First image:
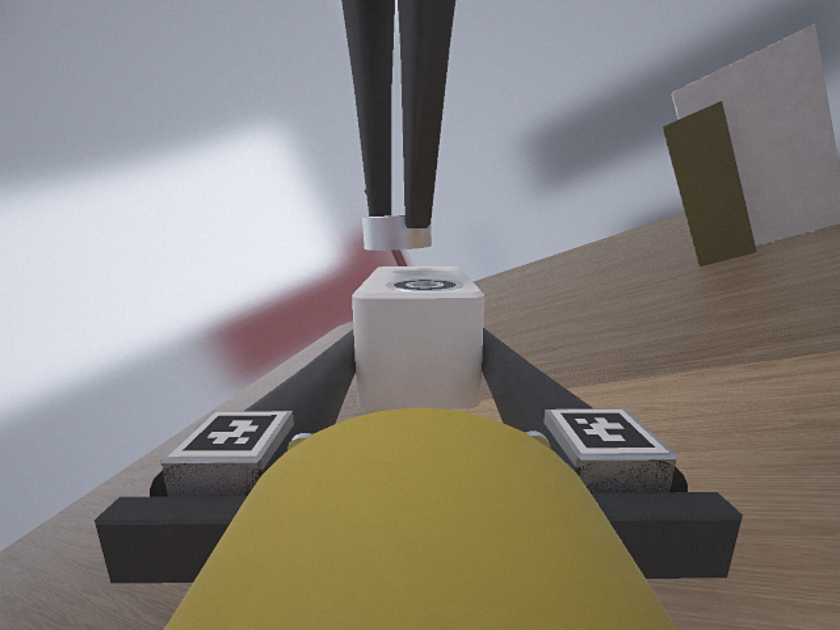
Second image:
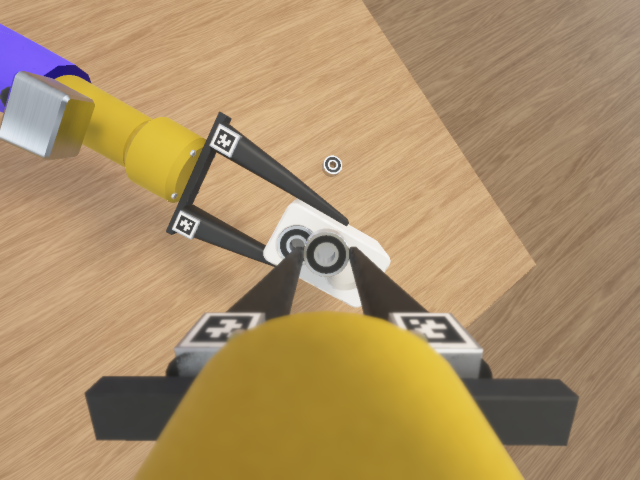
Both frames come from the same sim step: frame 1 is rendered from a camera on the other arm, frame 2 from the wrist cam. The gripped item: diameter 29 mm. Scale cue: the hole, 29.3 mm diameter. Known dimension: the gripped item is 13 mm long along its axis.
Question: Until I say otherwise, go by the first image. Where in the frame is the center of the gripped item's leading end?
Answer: [398, 246]
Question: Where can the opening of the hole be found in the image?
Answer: [423, 271]
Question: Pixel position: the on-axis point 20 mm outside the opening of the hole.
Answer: [423, 230]
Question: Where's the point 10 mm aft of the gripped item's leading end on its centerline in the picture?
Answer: [396, 223]
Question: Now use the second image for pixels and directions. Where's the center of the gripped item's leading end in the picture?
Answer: [326, 249]
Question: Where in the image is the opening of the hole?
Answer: [345, 272]
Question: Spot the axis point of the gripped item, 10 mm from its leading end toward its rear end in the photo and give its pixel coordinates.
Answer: [326, 253]
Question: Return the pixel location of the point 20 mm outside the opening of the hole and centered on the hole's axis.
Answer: [347, 283]
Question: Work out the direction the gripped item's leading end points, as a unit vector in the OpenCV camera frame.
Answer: [0.02, -0.19, 0.98]
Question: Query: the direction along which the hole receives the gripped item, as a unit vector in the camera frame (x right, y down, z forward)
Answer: [0.02, -0.24, 0.97]
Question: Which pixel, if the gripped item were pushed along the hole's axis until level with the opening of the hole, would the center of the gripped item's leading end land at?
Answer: [326, 244]
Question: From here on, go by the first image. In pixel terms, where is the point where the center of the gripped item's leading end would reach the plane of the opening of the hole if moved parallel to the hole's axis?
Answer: [398, 278]
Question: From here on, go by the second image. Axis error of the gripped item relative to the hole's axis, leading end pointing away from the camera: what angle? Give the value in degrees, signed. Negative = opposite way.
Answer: 3
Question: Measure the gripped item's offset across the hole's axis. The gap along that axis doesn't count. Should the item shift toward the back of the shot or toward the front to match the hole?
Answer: Toward the back
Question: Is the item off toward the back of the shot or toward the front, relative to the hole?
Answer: Toward the front
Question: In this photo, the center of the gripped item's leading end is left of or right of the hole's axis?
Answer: Left
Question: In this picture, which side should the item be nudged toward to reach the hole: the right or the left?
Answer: It should be nudged toward the right.
